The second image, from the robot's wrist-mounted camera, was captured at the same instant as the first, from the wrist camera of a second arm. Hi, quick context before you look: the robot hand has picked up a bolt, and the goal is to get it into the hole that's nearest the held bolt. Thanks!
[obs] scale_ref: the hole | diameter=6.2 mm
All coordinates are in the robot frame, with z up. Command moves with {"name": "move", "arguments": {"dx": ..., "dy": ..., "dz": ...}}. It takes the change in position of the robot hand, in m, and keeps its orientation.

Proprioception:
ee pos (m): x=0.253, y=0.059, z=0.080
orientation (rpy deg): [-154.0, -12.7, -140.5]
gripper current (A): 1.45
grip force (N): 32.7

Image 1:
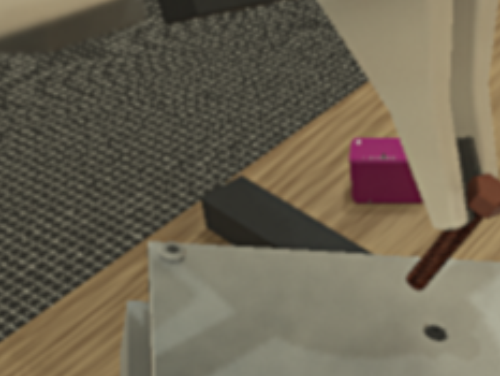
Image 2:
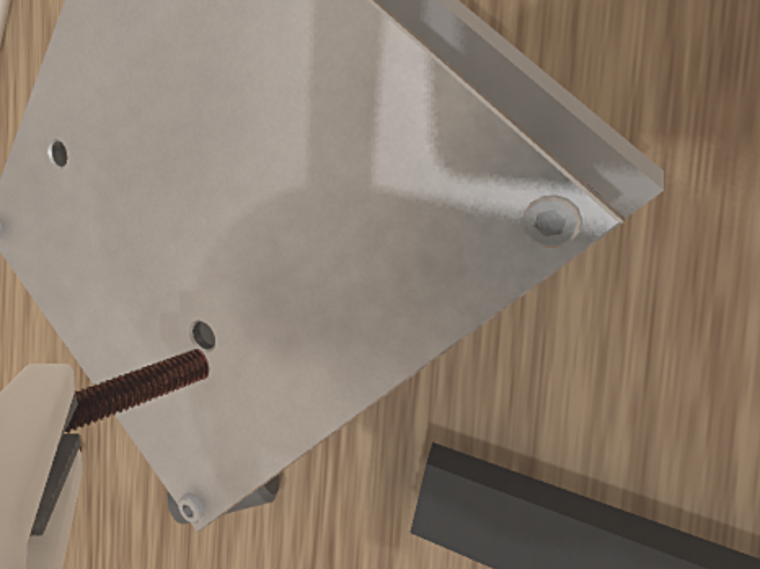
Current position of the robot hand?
x=0.253, y=0.059, z=0.080
